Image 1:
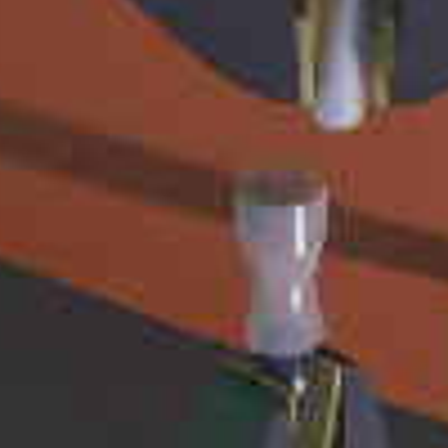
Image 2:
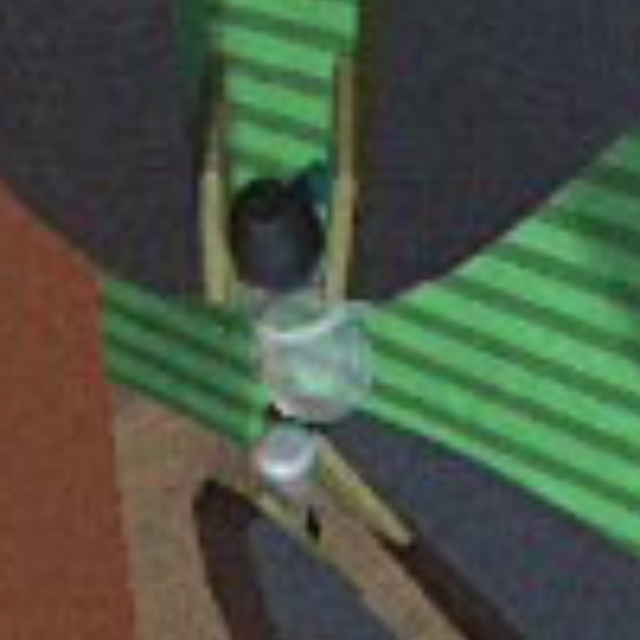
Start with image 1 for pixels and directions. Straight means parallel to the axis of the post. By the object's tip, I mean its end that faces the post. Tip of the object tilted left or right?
Left
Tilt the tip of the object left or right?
Right
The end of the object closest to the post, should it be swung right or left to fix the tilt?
It should be swung right.
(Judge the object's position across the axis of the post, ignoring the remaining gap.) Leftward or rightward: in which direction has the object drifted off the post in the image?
Leftward
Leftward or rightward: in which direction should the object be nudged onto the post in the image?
Rightward
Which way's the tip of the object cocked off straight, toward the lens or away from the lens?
Toward
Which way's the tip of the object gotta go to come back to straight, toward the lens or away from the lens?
Away
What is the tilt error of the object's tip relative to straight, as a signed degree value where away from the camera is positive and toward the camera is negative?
-6°
